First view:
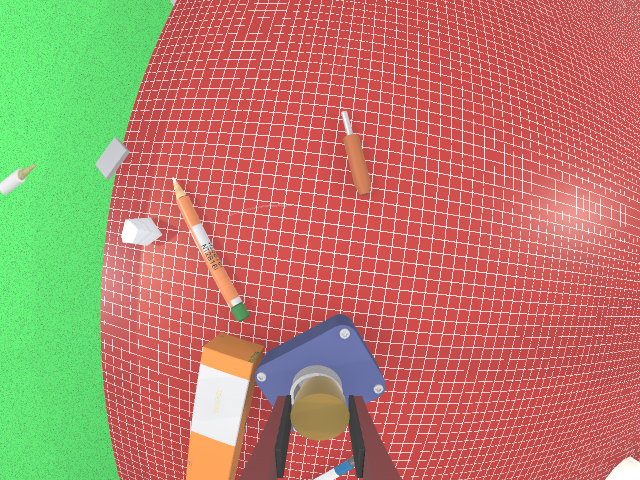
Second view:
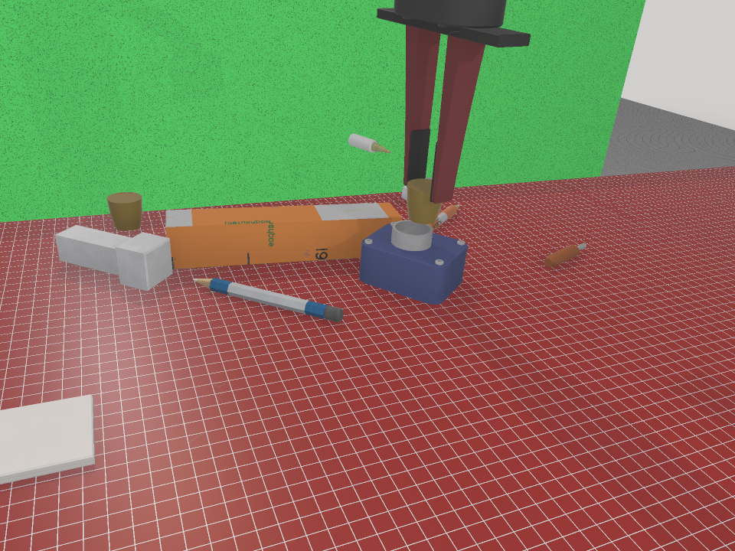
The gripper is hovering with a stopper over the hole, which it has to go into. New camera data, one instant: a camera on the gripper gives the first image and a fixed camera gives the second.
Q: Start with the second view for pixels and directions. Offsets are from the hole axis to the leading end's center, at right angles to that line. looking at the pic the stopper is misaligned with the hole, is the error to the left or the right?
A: to the right
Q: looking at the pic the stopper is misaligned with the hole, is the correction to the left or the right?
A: to the left
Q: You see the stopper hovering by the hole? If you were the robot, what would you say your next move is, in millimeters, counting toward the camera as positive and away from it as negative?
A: +2 mm
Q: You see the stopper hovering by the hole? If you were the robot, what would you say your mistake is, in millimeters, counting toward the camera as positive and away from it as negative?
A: -2 mm
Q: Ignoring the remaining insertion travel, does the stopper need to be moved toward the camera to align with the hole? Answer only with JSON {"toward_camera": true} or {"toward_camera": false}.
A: {"toward_camera": true}
